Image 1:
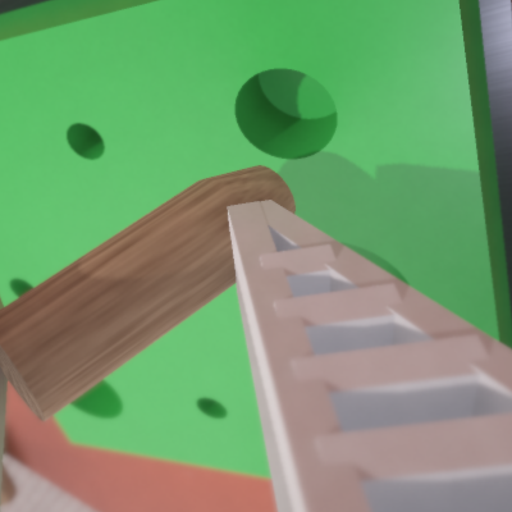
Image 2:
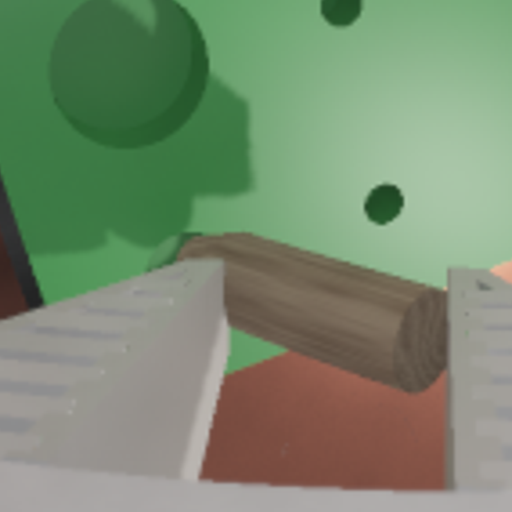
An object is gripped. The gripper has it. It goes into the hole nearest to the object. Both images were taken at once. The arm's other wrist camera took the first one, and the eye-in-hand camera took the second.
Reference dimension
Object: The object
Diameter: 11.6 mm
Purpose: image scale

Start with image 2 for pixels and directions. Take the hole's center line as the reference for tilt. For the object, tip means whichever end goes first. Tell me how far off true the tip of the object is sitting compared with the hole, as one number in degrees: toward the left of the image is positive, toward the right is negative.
28°

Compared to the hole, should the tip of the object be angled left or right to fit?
Right.

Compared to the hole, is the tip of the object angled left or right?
Left.

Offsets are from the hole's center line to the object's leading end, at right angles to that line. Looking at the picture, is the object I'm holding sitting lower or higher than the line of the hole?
higher

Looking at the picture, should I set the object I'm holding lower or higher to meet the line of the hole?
lower
